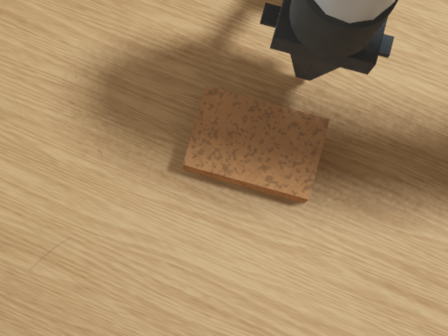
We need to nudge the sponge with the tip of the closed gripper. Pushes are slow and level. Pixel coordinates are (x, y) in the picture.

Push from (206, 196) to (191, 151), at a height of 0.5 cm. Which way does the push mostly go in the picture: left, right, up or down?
up

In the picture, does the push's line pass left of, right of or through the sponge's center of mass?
Left of it

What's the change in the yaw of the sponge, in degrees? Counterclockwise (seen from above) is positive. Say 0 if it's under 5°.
-17
